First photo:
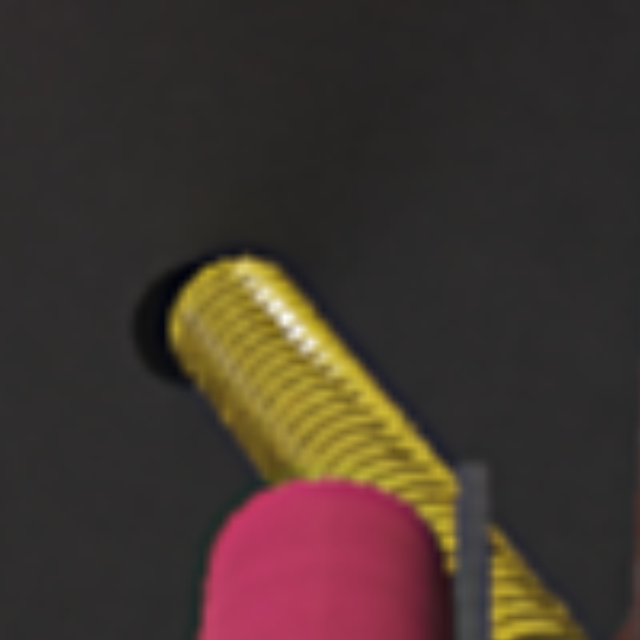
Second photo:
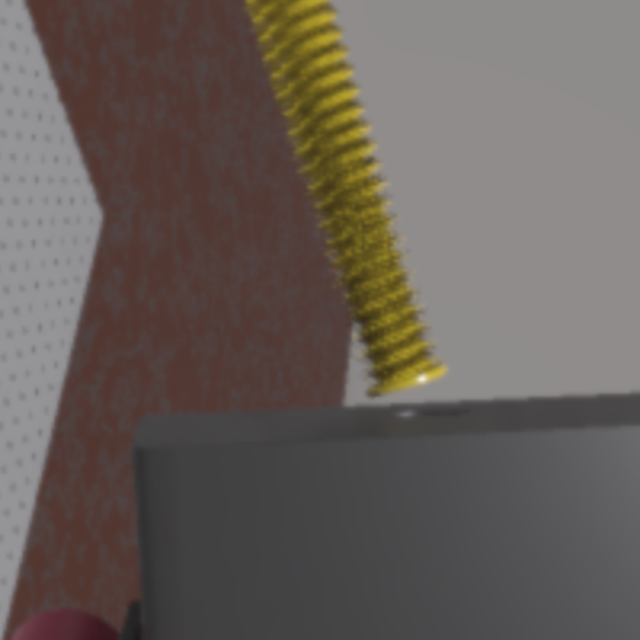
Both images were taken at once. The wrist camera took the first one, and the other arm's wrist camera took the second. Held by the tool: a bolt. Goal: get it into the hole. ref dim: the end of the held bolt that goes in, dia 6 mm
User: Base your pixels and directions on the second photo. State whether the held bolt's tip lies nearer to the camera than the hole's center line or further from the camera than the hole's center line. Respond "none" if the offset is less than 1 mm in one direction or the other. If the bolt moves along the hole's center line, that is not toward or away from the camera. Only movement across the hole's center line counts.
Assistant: Nearer
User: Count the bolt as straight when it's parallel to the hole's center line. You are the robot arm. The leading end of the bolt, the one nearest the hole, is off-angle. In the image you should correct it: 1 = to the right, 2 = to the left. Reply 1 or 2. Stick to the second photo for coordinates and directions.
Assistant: 2
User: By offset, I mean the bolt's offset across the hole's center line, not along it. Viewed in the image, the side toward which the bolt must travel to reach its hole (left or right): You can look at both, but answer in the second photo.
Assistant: Right
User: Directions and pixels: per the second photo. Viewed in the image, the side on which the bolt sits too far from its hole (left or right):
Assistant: Left
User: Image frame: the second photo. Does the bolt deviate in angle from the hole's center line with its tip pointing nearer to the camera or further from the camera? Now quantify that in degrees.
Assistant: Further, 1°
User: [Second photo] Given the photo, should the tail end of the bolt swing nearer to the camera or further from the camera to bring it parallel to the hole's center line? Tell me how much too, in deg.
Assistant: Further, 1°
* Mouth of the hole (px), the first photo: (205, 327)
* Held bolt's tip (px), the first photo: (235, 319)
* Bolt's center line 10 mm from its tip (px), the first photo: (314, 421)
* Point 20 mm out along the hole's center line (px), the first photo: (234, 550)
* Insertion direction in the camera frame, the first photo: [-0.09, -0.41, 0.91]
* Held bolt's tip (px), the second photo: (407, 385)
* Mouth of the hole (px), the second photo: (423, 413)
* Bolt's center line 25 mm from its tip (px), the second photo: (295, 24)
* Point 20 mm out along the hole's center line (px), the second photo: (412, 118)
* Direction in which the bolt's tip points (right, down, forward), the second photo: [0.30, 0.94, 0.14]
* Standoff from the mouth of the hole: 2.0 mm
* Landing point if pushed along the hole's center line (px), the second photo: (408, 415)
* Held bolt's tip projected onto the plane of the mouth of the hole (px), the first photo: (232, 299)
